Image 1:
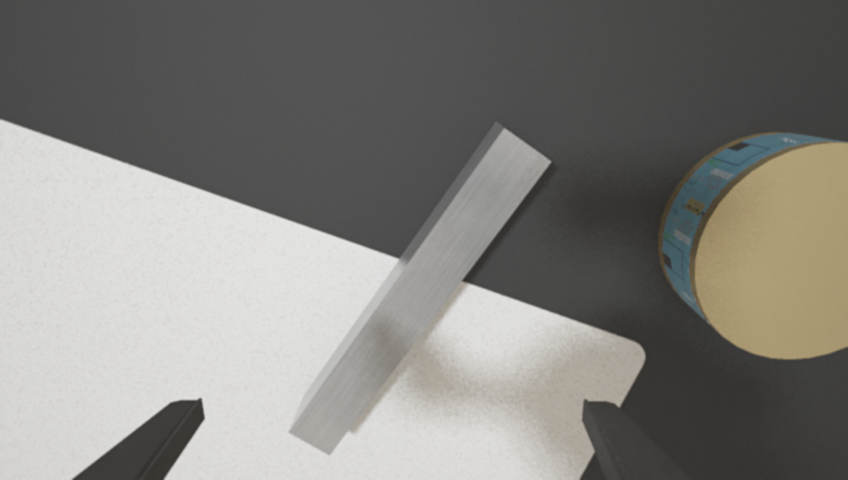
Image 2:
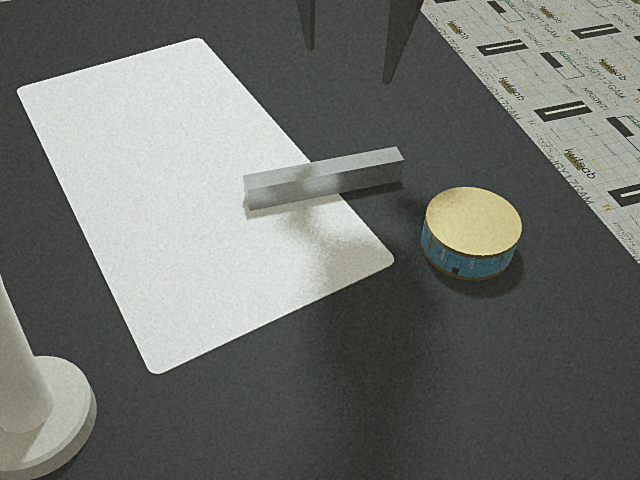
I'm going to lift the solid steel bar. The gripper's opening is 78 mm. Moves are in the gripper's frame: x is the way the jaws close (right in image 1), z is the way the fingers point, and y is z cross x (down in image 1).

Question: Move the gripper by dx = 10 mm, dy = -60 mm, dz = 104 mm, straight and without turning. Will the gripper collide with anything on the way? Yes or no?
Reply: No

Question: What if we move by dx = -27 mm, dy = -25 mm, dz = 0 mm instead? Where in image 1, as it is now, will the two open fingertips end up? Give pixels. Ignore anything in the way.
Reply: (50, 299) and (449, 298)

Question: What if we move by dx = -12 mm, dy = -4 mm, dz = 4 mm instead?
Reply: (156, 378) and (523, 378)

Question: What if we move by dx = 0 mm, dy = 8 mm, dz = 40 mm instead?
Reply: (267, 347) and (543, 347)

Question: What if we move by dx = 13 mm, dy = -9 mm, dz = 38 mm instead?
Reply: (304, 294) and (595, 293)

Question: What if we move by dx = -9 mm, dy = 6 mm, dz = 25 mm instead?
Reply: (214, 367) and (520, 368)
